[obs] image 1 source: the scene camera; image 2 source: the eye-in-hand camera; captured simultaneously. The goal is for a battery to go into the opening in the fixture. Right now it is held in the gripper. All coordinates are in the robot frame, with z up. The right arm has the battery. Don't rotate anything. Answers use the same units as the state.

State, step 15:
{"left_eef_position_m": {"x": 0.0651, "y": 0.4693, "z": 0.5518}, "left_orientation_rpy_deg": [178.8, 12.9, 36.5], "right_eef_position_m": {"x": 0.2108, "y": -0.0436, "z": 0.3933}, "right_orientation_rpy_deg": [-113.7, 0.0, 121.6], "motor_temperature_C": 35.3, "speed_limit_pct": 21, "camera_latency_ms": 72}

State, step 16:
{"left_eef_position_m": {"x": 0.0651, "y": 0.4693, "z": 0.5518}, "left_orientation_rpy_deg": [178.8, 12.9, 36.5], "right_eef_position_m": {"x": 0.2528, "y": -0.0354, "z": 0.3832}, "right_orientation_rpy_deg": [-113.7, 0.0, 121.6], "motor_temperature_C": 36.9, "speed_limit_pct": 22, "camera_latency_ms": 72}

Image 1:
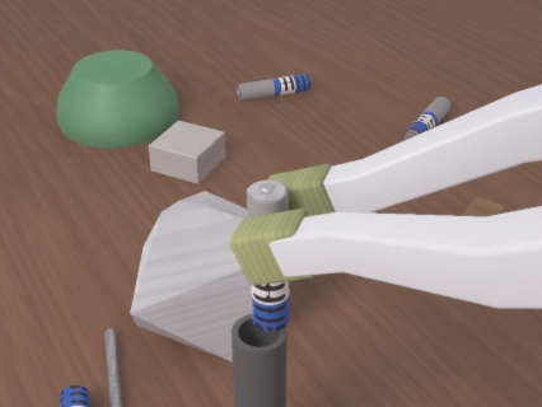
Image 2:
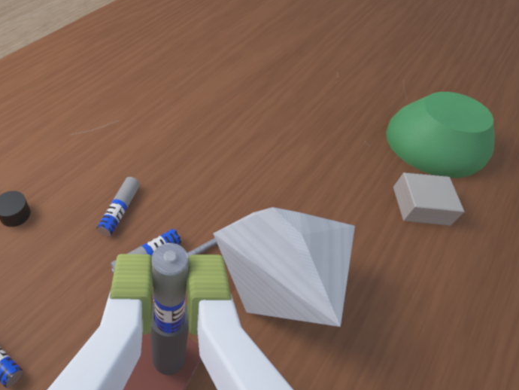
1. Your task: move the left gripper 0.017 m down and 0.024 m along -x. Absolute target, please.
{"x": 0.0411, "y": 0.4693, "z": 0.5348}
